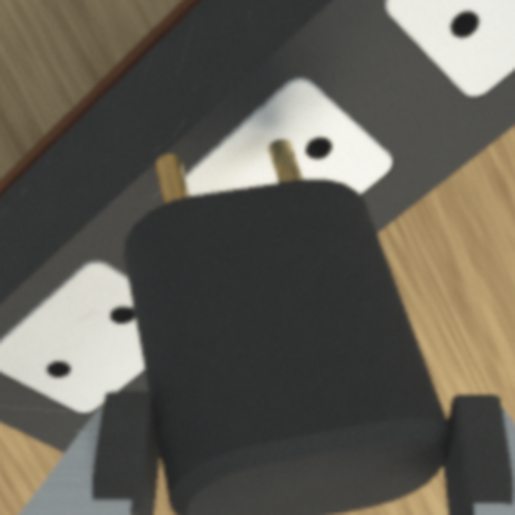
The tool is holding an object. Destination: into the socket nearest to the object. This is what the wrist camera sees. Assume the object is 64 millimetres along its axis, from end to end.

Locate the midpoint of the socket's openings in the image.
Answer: [279, 182]

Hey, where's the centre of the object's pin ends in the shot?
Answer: [224, 153]

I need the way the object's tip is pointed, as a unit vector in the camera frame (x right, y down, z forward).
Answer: [-0.22, -0.79, 0.57]

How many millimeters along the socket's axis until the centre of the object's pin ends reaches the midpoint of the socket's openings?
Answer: 3.8 mm

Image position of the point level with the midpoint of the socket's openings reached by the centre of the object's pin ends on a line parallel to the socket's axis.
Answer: [221, 141]

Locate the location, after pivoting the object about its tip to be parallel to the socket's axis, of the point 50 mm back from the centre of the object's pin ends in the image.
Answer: [273, 366]

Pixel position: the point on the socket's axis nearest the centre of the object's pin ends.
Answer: [282, 194]

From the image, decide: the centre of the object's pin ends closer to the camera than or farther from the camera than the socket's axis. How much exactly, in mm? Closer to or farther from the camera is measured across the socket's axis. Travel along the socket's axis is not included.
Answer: closer, 11.6 mm

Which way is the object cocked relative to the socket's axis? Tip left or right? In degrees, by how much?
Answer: left, 1°

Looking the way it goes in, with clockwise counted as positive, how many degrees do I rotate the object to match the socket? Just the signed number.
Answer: -42

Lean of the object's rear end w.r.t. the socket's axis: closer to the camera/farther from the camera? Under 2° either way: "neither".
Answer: farther

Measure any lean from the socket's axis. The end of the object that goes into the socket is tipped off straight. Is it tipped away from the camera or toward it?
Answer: toward

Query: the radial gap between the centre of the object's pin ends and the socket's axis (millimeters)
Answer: 14.1 mm
